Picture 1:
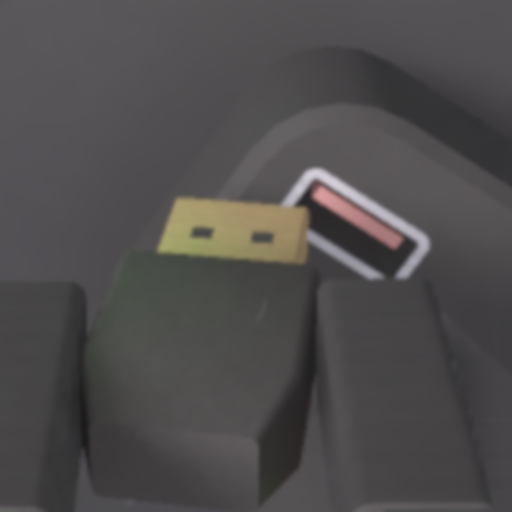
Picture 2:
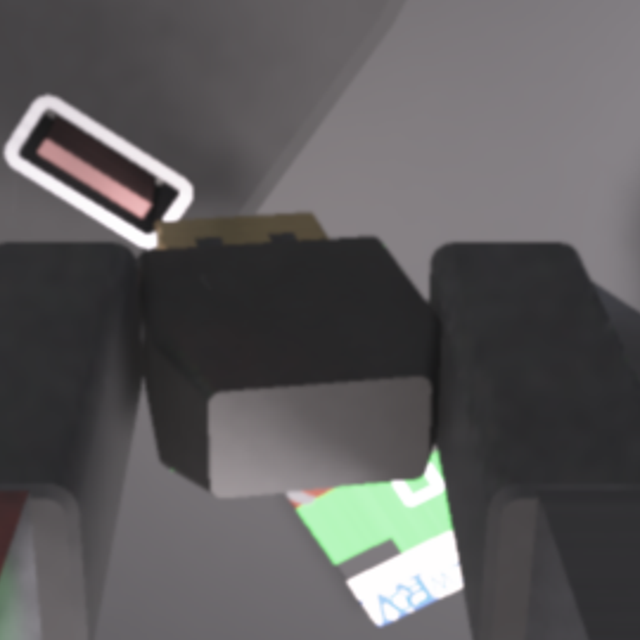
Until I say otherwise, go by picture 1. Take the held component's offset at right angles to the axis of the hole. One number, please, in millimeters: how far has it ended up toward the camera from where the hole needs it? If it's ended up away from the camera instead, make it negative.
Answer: +4.7 mm
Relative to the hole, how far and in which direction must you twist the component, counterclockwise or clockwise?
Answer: Twist it 35° clockwise.
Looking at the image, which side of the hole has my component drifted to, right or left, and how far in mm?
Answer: Left, 10.2 mm
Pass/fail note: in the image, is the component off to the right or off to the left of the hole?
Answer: Off to the left
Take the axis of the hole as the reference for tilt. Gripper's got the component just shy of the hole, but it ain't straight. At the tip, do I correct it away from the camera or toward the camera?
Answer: Away
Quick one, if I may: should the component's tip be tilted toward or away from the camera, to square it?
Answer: Away
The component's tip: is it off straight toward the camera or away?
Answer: Toward, by 2°.
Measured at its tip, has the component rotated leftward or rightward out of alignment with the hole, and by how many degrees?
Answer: Rightward, 10°
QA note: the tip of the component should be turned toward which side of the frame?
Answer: Left
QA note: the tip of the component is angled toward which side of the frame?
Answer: Right
